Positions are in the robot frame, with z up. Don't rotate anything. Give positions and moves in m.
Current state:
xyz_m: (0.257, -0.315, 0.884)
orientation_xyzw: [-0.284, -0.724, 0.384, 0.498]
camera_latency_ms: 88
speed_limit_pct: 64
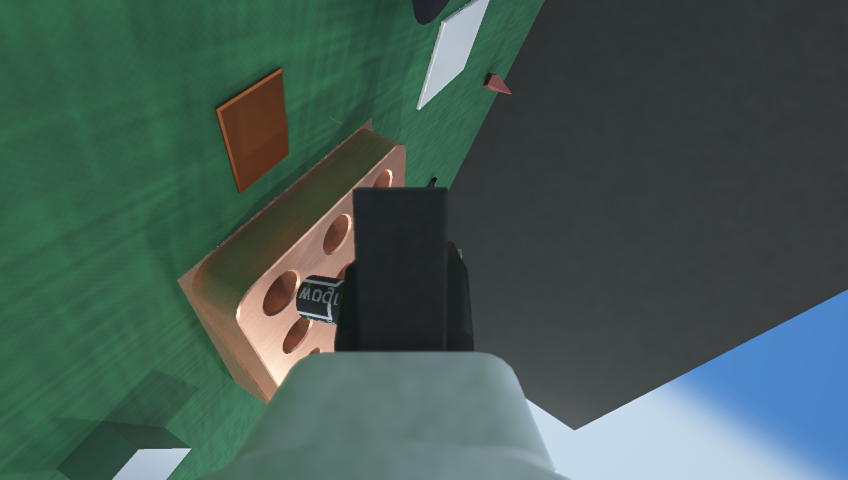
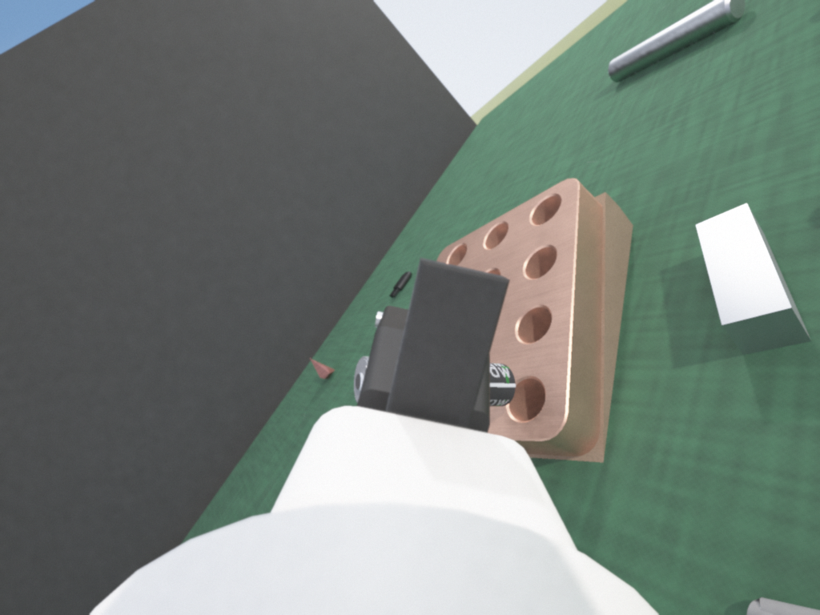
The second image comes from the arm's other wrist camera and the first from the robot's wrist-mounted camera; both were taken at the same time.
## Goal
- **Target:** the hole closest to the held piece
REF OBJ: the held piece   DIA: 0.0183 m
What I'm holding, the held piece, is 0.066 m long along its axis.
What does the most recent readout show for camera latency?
88 ms
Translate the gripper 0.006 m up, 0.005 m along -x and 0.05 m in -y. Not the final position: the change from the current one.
(-0.005, -0.050, 0.006)
